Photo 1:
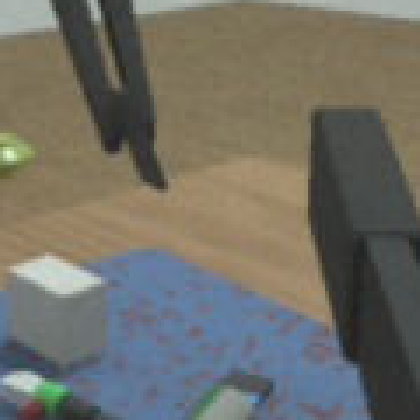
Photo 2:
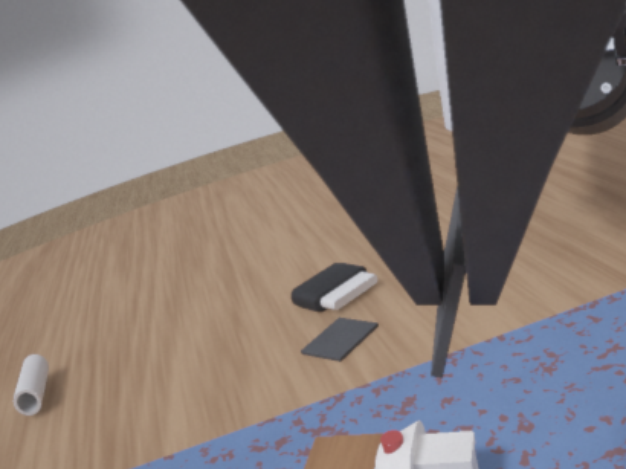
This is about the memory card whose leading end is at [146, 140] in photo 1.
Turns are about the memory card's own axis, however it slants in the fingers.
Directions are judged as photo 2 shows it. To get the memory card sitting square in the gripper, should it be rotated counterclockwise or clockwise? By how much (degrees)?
Counterclockwise, 11.2 degrees
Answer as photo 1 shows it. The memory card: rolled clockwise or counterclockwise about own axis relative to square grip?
Counterclockwise
